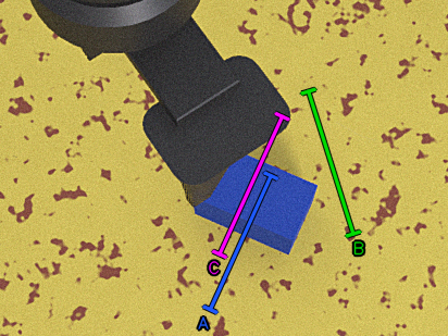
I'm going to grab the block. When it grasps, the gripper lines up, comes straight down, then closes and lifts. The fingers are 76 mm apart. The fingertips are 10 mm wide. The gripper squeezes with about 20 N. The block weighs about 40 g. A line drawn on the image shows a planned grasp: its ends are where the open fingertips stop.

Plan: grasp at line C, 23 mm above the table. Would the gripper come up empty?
No.
